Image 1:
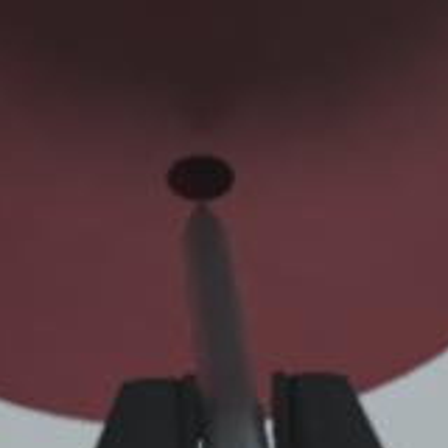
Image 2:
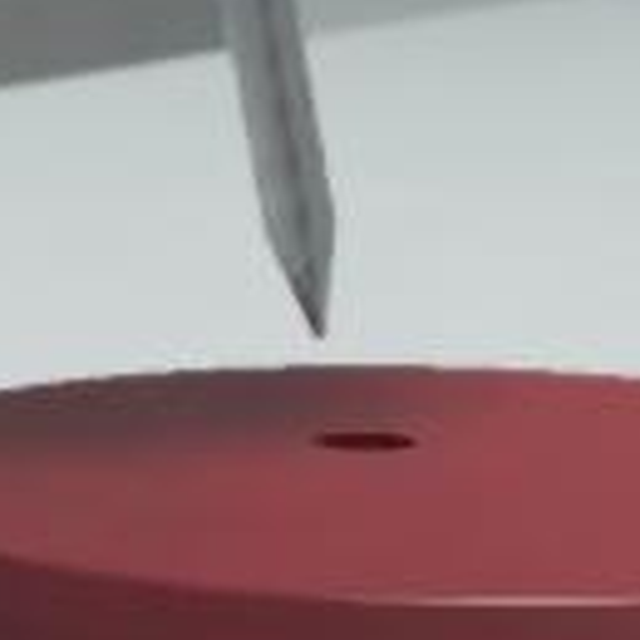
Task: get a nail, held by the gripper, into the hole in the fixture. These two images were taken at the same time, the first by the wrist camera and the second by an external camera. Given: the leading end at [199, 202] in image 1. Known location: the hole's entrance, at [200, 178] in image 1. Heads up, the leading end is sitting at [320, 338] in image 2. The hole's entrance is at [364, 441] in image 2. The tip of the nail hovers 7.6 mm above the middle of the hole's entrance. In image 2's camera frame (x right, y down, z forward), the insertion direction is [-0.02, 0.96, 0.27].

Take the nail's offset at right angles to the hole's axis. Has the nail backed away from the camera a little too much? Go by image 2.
Yes
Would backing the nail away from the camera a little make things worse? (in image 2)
Yes
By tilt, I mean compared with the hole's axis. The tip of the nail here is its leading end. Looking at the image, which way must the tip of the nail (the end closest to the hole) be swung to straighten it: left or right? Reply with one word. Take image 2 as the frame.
left
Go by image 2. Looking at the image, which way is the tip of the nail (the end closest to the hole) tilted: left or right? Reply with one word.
right
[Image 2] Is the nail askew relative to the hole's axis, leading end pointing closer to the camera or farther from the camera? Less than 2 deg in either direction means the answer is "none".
Closer
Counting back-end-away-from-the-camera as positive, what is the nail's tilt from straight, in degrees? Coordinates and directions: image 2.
14 degrees
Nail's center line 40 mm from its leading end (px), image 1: [234, 437]
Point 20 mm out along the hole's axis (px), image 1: [202, 315]
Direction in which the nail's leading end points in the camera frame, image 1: [-0.06, -0.59, 0.80]
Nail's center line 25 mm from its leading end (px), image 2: [262, 23]
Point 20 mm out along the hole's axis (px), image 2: [371, 184]
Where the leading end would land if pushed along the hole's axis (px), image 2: [318, 434]
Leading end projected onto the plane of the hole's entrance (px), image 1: [199, 152]
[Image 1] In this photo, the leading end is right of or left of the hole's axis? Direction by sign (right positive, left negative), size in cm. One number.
-0.01
